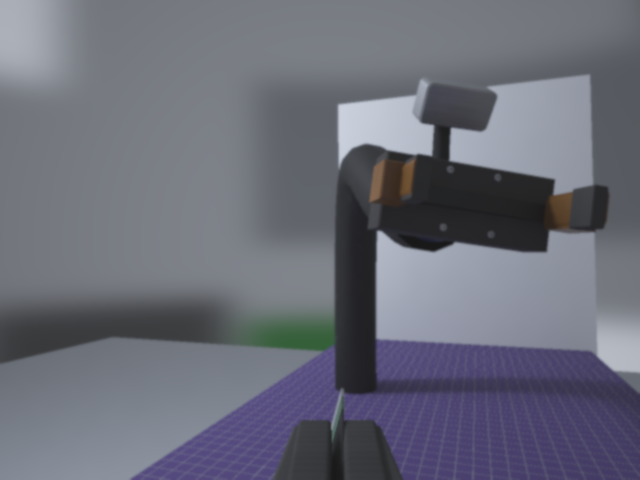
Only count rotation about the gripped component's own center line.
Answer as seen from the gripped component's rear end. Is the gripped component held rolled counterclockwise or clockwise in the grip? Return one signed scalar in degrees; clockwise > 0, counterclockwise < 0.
14.5

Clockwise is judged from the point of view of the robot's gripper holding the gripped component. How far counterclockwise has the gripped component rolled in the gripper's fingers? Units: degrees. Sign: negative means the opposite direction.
-14.5
